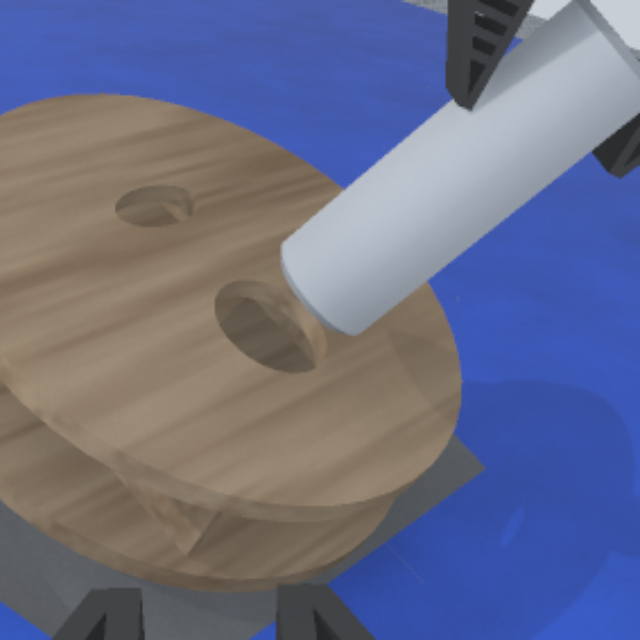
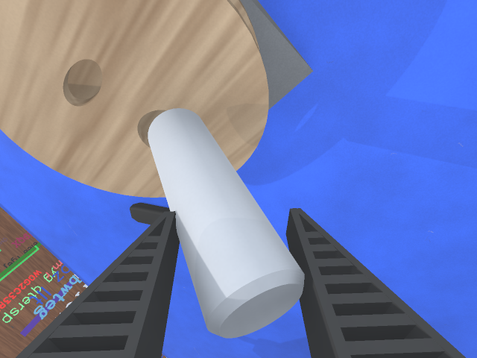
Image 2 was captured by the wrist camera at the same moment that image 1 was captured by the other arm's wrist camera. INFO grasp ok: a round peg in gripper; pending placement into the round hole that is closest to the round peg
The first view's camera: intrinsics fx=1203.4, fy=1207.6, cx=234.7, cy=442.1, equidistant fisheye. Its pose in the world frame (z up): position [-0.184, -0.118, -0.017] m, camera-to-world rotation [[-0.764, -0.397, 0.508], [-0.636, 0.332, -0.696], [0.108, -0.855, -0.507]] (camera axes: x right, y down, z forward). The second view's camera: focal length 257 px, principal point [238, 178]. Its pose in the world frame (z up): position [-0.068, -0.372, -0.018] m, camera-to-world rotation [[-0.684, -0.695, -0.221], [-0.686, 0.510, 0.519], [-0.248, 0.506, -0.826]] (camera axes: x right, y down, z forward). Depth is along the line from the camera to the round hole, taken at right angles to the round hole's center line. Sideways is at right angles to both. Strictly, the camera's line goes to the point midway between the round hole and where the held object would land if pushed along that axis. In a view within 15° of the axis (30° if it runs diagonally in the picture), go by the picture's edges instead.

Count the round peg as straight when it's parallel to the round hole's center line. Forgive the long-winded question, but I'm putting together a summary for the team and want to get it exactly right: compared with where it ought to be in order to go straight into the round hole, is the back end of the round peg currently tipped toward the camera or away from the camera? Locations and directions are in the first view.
Away
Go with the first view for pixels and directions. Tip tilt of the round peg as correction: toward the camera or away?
As correction, the tip should be tilted 14° away from the camera.
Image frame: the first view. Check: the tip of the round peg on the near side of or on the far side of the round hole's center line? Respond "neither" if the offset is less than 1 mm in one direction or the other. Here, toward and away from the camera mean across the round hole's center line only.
far side
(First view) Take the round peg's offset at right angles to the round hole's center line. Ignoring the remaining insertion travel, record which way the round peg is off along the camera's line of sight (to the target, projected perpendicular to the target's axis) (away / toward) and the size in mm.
Away, 7.7 mm
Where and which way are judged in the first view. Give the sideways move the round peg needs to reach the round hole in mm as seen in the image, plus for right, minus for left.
-3.8 mm
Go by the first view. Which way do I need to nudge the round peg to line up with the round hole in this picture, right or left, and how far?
Left, 3.8 mm
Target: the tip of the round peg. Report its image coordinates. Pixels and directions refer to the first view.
[315, 292]
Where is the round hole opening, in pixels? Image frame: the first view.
[271, 325]
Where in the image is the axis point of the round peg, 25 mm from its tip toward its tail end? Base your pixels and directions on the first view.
[407, 216]
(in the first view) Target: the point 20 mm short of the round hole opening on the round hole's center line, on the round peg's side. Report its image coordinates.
[317, 255]
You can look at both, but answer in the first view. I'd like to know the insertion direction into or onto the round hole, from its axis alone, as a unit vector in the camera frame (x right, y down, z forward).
[-0.42, 0.61, 0.67]
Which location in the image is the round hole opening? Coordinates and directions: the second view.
[166, 133]
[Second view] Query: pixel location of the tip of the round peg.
[176, 133]
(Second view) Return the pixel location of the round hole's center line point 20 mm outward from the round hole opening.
[160, 164]
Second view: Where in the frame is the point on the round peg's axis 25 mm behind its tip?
[192, 166]
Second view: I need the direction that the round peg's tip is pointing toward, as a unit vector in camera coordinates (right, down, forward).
[-0.40, -0.61, 0.68]
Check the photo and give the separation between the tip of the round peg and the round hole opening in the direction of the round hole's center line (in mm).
7.2
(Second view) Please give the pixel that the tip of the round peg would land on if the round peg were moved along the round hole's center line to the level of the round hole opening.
[178, 122]
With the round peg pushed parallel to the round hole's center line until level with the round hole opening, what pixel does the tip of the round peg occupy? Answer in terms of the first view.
[299, 316]
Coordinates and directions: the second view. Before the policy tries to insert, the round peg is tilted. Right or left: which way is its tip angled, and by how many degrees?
Left, 17 degrees
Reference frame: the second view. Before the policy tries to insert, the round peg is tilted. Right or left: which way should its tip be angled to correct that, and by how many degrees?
Right, 17 degrees
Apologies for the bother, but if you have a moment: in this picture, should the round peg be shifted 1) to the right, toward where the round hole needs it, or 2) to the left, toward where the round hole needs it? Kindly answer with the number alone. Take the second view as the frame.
2
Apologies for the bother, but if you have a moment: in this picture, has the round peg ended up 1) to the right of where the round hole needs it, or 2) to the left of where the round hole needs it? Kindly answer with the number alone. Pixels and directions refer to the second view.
1
